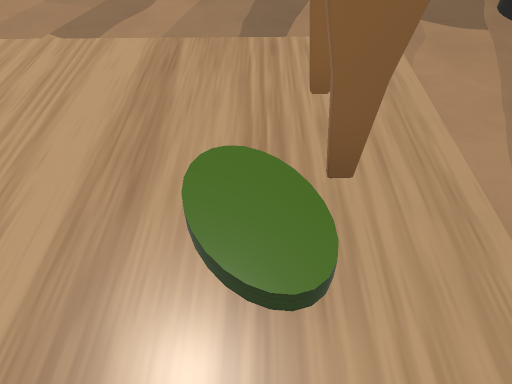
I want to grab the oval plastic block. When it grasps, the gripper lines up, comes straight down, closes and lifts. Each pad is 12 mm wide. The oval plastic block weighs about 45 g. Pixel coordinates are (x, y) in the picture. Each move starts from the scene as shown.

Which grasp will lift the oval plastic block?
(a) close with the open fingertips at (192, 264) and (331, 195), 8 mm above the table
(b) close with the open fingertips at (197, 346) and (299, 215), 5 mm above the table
(a)

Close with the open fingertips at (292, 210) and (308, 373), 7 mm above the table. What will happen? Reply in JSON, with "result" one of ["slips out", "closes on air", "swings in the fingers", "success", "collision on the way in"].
{"result": "collision on the way in"}

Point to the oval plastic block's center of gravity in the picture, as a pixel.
(254, 215)

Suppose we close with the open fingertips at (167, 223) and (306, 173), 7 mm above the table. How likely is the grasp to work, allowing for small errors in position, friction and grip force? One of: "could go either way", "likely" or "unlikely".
likely

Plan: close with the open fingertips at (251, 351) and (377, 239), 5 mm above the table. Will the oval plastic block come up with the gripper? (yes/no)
no

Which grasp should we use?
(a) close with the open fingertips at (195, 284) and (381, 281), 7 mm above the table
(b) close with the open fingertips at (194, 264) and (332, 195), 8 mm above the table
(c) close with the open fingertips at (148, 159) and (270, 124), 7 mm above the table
(b)
